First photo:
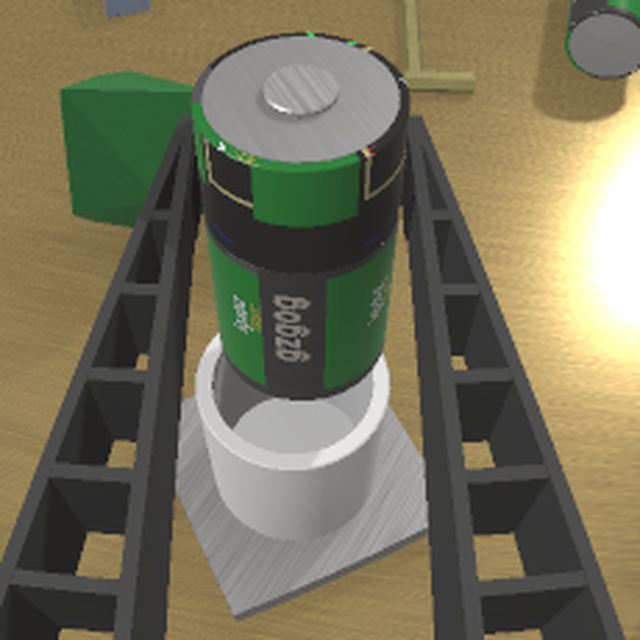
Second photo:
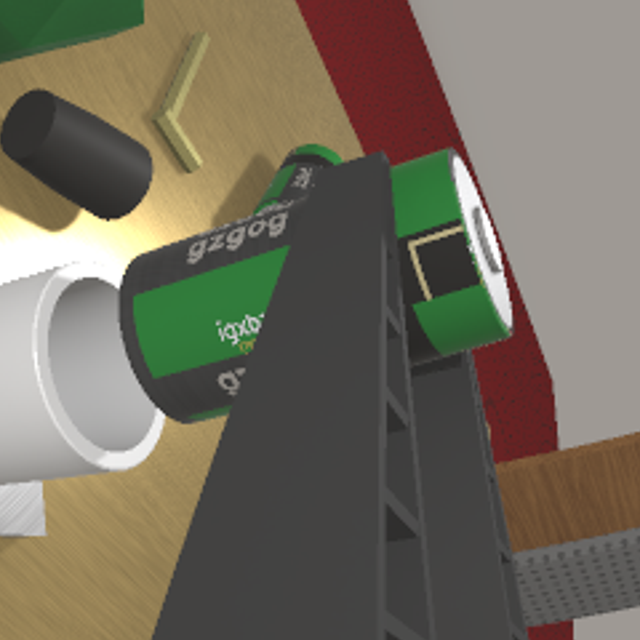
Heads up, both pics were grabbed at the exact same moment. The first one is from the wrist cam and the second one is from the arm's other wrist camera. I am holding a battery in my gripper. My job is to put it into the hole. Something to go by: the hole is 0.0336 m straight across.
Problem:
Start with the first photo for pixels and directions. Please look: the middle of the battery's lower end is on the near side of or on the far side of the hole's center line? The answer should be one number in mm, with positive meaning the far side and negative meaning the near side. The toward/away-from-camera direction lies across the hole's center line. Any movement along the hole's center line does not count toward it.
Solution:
4.9
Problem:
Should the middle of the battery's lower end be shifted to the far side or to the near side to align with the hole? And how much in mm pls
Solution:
4.9 mm to the near side
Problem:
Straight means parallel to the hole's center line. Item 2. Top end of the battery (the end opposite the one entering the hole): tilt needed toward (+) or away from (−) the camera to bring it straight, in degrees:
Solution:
4°
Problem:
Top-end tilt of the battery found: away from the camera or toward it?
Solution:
The top end is tilted 4° away from the camera.
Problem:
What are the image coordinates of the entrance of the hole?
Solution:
(292, 381)
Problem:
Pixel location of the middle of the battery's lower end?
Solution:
(302, 331)
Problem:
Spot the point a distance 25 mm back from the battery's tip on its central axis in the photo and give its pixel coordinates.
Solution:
(302, 251)
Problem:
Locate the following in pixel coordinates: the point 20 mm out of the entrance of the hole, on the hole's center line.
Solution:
(291, 331)
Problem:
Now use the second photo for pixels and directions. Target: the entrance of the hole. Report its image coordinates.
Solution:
(107, 363)
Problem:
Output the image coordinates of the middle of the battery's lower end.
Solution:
(169, 337)
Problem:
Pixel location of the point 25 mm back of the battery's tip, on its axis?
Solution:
(288, 302)
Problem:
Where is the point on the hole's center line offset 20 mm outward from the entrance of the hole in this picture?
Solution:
(195, 344)
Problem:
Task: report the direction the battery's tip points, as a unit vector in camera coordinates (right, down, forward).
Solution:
[-0.93, 0.31, 0.20]
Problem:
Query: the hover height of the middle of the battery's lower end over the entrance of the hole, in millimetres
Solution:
12.0
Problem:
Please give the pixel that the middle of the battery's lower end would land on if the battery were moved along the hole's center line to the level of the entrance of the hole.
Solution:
(119, 349)
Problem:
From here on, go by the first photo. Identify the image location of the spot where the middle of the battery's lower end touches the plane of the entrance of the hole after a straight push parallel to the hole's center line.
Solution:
(302, 360)
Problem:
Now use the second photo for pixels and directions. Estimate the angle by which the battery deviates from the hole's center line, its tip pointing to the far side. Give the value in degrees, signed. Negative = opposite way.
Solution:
-2
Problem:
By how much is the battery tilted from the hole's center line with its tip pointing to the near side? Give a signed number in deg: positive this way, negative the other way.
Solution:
2
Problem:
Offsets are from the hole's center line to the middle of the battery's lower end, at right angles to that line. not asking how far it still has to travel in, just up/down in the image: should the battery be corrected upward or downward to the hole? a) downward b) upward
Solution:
a
